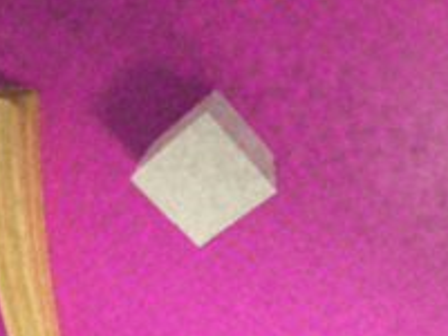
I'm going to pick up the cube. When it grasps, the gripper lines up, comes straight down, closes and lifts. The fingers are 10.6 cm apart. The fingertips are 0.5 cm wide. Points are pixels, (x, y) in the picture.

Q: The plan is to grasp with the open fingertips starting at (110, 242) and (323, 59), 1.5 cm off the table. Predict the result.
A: It's held firmly, and lifts cleanly.
